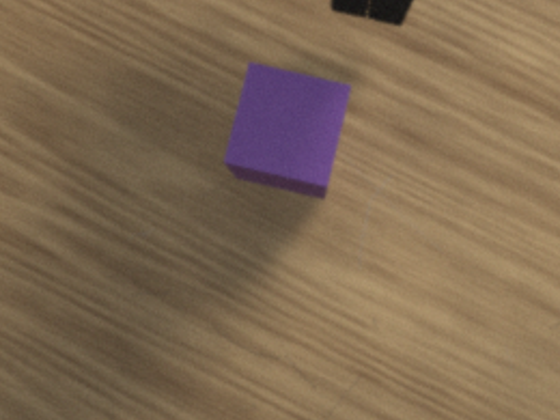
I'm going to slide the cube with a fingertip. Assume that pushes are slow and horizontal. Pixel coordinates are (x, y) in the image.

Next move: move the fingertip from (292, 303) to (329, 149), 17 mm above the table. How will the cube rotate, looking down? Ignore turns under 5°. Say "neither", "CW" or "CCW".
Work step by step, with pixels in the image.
In the image, it goes mostly up.
The center of mass is at (289, 135).
The push's line passes right of the center of mass.
Pushing up, right of the center of mass, turns it counterclockwise.
Answer: CCW
